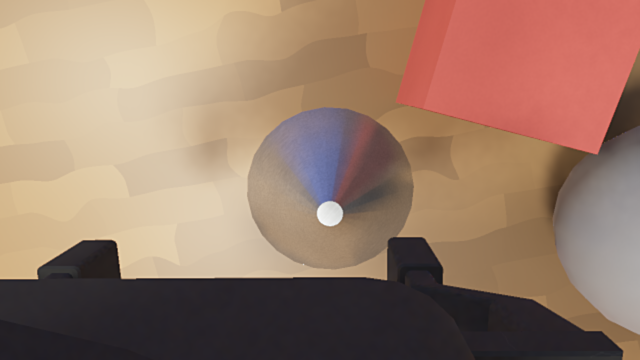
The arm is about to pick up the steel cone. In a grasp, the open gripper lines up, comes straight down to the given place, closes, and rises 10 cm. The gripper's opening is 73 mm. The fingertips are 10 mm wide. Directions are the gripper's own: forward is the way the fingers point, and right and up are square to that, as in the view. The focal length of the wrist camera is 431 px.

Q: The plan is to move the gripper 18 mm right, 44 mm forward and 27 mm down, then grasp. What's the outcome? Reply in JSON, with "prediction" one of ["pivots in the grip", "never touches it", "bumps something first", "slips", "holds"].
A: {"prediction": "never touches it"}
